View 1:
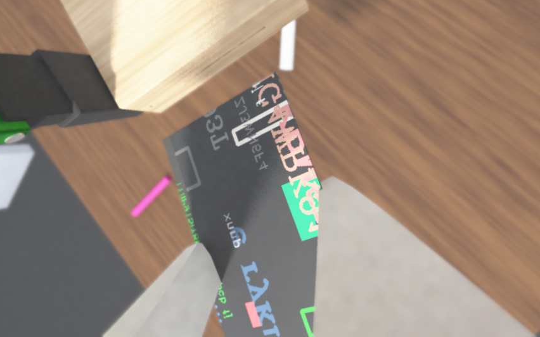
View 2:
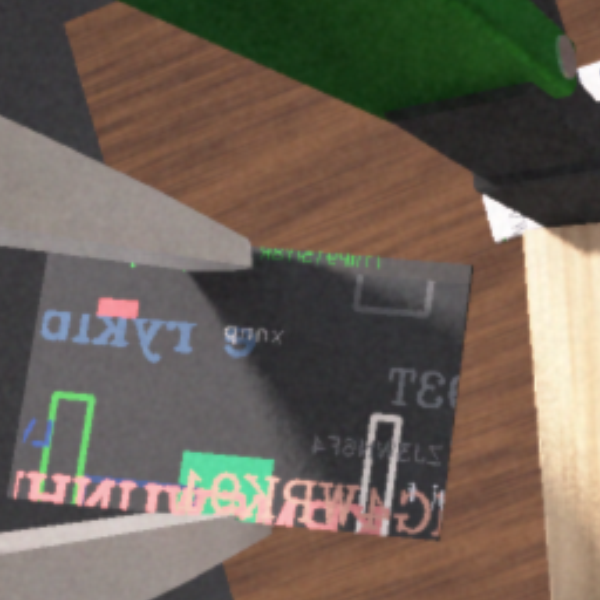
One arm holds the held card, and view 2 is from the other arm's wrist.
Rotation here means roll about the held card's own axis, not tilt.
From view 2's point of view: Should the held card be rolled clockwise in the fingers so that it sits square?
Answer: no
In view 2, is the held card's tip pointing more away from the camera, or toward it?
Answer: toward
